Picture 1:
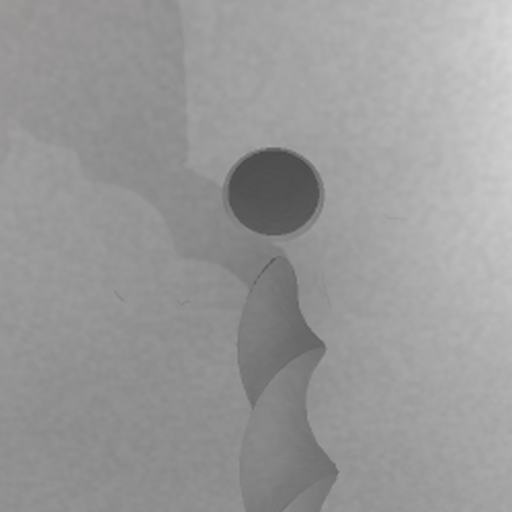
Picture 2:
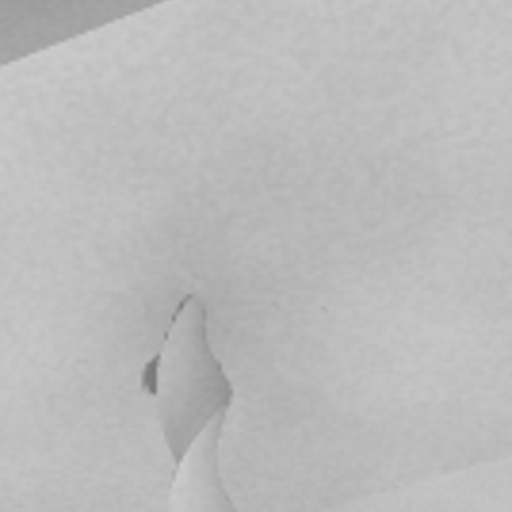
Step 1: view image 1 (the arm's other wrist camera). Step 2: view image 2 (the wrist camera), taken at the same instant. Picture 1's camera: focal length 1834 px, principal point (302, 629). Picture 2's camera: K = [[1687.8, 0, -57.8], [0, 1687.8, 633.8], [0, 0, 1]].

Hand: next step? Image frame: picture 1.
Move the gripped bit 7.7 mm toward the camera. Then slide it straight in.
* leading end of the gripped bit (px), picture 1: (278, 294)
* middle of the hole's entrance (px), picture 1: (273, 195)
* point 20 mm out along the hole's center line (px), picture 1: (272, 325)
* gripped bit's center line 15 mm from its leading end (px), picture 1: (284, 394)
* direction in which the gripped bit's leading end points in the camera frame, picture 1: [-0.04, -0.62, 0.79]
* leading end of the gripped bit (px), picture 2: (188, 322)
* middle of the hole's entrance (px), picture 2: (181, 377)
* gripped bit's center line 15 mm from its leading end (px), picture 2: (197, 440)
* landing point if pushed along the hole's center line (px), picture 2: (187, 314)
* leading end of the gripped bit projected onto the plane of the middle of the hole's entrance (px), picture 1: (278, 288)
